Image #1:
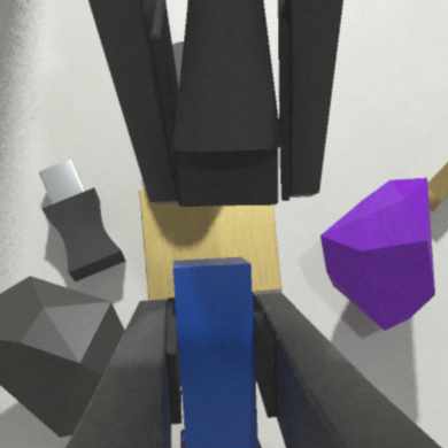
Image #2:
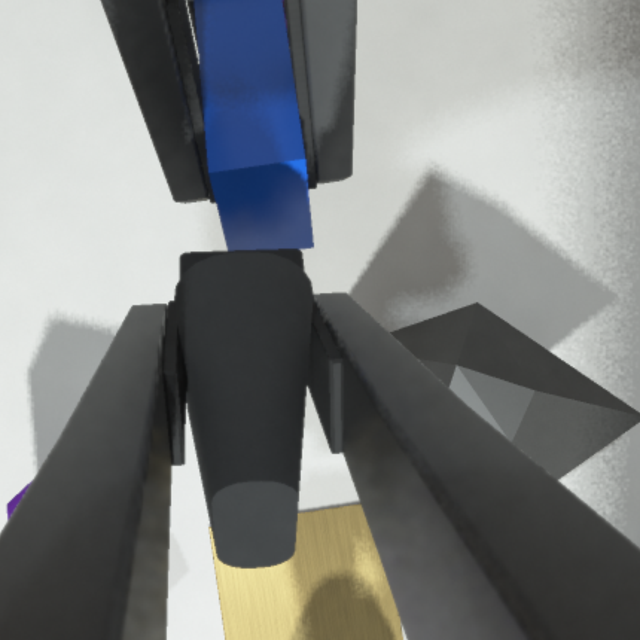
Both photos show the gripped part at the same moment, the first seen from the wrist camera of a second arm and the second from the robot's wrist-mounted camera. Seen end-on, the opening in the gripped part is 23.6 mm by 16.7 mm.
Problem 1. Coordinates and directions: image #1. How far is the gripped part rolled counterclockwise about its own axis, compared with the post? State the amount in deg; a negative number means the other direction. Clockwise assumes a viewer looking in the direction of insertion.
-7

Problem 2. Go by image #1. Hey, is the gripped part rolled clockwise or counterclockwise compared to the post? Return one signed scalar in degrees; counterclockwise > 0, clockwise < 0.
-7

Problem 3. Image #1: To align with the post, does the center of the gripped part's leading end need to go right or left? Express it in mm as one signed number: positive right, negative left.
-5.4

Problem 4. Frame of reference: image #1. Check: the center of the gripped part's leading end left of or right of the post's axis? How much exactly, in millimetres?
Right, 5.4 mm

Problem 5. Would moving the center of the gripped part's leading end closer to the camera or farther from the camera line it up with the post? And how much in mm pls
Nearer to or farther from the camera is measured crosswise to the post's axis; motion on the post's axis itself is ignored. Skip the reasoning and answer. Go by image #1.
Closer, 7.8 mm

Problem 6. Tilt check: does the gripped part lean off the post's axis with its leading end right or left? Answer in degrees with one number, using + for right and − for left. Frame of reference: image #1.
-1

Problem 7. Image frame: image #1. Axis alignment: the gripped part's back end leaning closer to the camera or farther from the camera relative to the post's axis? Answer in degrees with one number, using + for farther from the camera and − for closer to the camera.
-8

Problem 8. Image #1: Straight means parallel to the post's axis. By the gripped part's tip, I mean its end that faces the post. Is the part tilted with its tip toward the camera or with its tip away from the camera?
It's tilted 8° with its tip away from the camera.

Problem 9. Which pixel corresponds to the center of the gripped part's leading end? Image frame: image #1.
(232, 197)

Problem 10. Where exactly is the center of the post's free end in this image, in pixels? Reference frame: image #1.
(209, 261)

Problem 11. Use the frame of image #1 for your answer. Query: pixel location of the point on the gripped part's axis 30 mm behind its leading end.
(228, 34)

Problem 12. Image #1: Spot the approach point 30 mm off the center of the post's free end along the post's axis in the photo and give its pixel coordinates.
(200, 102)

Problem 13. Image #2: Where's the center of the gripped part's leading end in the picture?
(242, 306)

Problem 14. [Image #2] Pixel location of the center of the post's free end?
(264, 212)

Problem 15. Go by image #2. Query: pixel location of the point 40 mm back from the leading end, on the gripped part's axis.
(255, 518)

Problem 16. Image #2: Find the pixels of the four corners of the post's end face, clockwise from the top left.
(208, 172), (305, 158), (314, 247), (229, 259)

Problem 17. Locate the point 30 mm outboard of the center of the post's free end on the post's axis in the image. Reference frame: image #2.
(283, 370)

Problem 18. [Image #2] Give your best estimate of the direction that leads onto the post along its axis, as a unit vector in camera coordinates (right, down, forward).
[-0.10, -0.90, 0.42]

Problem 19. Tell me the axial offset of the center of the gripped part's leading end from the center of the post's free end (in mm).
12.5 mm

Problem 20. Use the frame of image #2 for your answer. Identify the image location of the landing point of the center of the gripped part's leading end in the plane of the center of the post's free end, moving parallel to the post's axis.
(236, 246)

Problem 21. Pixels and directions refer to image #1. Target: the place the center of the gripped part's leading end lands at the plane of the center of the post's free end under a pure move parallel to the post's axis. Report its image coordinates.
(235, 258)

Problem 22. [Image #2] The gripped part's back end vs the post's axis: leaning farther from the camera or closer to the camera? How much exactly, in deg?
Closer, 8 degrees
